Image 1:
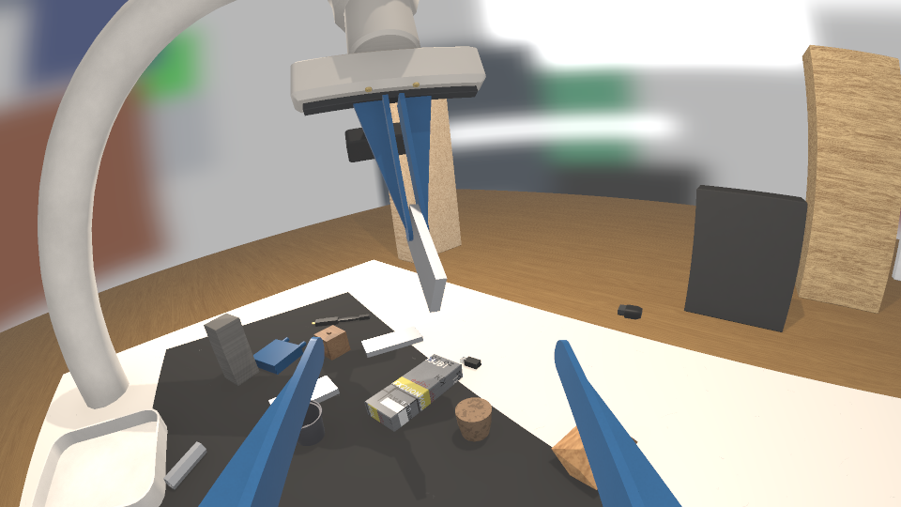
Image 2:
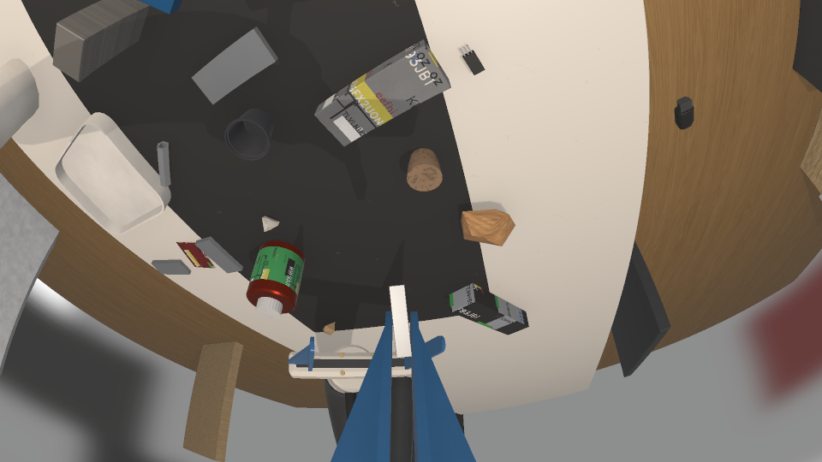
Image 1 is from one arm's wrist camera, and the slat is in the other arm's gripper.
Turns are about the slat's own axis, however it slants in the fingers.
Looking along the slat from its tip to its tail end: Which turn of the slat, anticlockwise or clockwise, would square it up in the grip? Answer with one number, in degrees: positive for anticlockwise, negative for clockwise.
7
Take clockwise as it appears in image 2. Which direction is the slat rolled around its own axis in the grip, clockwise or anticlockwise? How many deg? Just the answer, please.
anticlockwise, 7 degrees
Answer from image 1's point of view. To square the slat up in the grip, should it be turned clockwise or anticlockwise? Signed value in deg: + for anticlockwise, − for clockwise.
7
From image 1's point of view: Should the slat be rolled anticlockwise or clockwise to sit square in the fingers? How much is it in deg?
anticlockwise, 7 degrees
